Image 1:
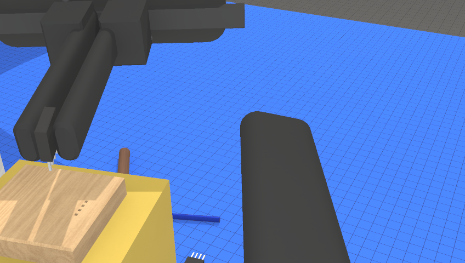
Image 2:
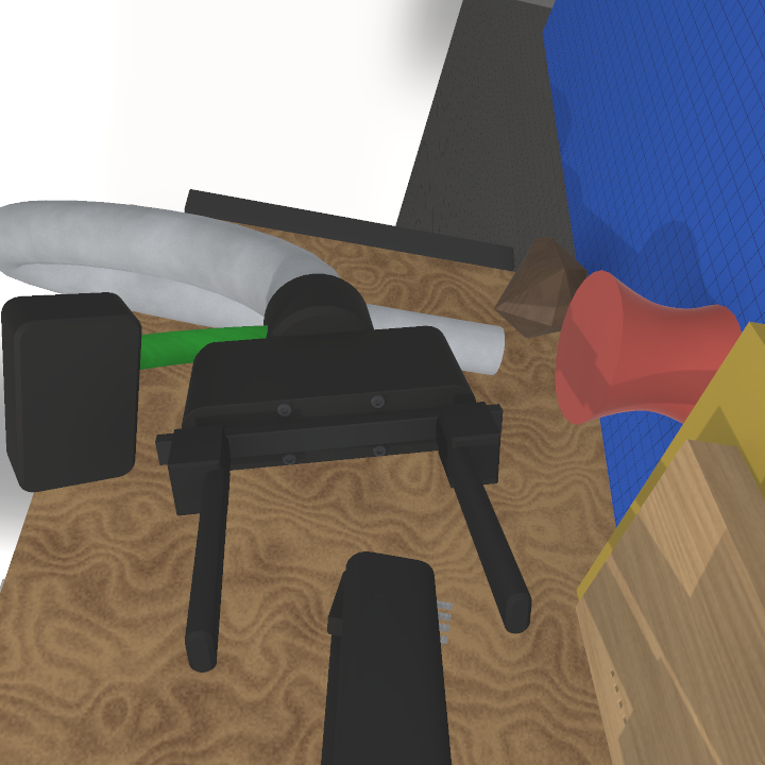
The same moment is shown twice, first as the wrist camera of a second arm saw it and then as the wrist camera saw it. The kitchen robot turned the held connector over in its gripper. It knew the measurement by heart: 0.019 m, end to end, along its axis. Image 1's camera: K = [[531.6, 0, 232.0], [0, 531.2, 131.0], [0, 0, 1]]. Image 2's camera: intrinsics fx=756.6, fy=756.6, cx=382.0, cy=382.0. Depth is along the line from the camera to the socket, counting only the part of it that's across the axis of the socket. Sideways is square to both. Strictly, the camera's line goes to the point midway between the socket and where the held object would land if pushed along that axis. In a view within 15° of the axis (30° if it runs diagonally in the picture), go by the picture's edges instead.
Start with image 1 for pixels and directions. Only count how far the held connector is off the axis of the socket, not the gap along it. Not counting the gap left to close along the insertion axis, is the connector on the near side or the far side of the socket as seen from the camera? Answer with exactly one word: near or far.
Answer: near

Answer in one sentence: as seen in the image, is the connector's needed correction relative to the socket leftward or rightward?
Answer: Its needed correction is rightward.

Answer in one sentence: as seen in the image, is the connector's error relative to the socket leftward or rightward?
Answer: Its error is leftward.

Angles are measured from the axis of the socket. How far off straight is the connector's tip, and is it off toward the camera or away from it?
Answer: 14.8°, away from the camera

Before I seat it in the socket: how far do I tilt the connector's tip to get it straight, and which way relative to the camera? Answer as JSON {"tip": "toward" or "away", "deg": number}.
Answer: {"tip": "toward", "deg": 14.8}

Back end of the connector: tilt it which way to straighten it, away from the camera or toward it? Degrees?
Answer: Away from the camera, 14.8°

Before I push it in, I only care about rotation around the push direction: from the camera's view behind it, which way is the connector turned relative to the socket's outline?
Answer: Counterclockwise

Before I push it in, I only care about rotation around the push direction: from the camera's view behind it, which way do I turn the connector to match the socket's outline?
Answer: Clockwise

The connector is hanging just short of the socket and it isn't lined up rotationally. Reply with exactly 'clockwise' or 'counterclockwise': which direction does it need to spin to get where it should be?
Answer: clockwise
